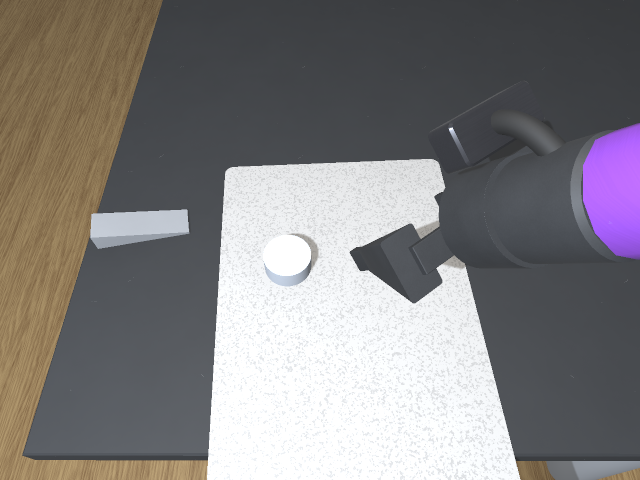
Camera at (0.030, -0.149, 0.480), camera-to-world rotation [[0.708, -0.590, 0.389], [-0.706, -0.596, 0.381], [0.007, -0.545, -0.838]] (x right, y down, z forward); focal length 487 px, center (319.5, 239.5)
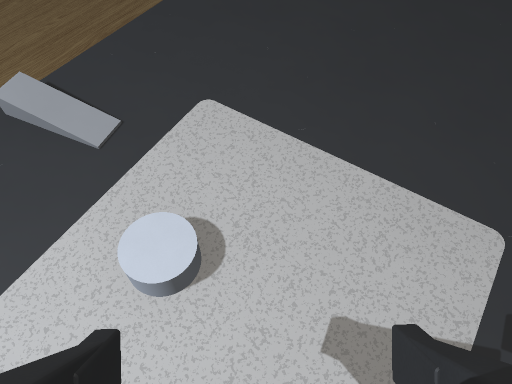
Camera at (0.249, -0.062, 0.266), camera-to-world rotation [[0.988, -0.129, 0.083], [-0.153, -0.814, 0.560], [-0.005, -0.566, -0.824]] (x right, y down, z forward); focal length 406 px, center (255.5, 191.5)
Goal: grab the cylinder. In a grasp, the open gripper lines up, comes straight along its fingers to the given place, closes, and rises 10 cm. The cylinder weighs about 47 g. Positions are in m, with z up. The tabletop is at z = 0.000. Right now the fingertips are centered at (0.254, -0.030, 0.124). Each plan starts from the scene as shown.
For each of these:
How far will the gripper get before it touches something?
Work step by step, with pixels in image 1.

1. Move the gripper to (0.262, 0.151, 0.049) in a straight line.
Path of the gripper's tip: (401, 230) to (276, 170)
Height above the table: 0.124 m to 0.049 m
Nothing is in the way.
Answer: All the way

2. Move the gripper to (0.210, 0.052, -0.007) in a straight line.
Path of the gripper's tip: (401, 230) to (304, 274)
Height above the table: 0.124 m to -0.007 m
After 0.147 m, a finger hits the table at (280, 300).
Answer: About 0.147 m
